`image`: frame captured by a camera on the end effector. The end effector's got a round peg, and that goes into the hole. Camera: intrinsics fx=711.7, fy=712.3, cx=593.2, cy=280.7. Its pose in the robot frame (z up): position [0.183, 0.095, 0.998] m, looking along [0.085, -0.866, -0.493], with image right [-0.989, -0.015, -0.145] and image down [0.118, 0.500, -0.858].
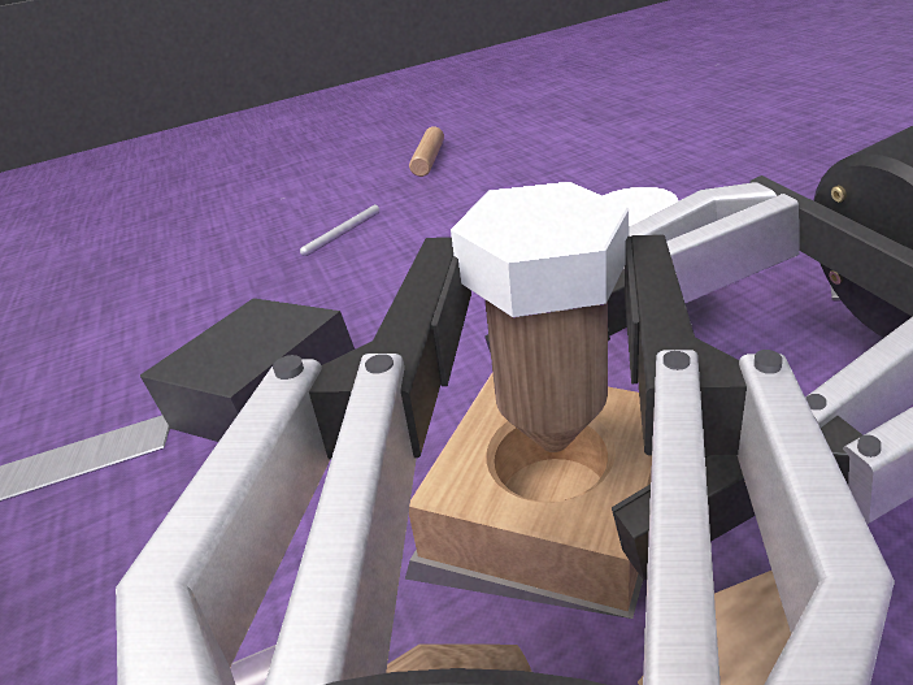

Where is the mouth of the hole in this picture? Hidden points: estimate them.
(551, 451)
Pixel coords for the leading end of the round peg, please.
(554, 442)
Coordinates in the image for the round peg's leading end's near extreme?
(555, 452)
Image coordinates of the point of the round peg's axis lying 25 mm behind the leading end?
(550, 368)
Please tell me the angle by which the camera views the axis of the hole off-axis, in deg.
45
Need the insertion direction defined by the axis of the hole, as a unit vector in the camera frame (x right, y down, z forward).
[0.01, 0.85, 0.53]
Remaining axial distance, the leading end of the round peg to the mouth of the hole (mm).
3.3 mm
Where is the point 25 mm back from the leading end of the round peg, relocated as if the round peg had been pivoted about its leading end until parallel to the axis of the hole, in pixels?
(550, 368)
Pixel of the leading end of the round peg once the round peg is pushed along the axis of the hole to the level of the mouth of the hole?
(555, 451)
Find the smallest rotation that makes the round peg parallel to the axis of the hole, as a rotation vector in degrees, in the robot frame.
[0, 0, 0]
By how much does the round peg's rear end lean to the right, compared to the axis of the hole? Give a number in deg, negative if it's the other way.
0
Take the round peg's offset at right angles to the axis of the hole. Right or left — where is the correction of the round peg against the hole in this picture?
Left
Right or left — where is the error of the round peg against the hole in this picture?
Right
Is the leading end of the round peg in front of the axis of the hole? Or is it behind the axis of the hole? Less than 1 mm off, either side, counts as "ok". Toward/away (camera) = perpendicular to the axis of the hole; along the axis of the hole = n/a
ok
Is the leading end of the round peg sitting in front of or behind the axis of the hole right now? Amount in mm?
0.3 mm in front
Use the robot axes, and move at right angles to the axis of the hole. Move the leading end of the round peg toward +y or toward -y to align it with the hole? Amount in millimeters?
0.2 mm -y
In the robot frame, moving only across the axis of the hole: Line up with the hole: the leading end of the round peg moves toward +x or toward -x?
+x
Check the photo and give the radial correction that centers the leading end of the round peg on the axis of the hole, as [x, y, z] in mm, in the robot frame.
[1.1, -0.2, 0.2]
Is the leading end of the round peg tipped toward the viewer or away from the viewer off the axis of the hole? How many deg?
0 degrees
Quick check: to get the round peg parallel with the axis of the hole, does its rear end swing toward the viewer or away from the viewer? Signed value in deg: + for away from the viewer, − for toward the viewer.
0
